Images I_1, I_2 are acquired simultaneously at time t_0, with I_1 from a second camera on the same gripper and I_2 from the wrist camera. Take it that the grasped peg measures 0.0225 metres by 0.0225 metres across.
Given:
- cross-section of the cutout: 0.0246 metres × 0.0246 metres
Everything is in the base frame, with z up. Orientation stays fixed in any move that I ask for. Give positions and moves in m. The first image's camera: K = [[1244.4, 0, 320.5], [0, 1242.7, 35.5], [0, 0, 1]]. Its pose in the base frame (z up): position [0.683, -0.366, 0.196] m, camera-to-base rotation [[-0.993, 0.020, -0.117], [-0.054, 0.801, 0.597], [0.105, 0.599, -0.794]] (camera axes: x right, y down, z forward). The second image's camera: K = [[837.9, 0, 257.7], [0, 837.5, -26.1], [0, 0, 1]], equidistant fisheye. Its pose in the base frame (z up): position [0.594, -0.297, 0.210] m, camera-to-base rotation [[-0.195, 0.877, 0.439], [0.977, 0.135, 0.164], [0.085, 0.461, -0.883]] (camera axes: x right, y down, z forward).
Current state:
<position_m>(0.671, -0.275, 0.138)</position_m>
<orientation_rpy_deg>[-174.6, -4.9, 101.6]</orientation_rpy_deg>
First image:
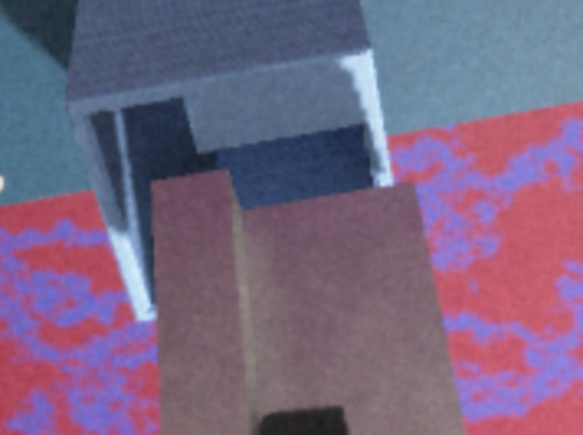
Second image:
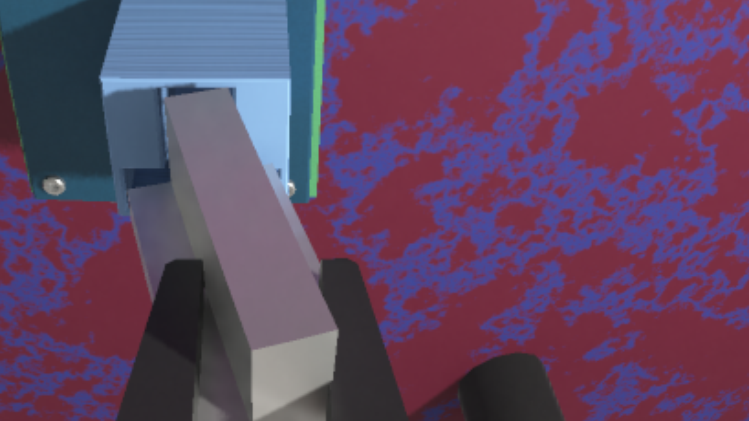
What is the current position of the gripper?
(0.671, -0.275, 0.138)
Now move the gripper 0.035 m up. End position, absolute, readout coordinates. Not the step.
(0.671, -0.275, 0.173)
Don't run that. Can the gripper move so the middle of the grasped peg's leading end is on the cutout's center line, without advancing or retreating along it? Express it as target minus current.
(0.005, 0.000, 0.000)
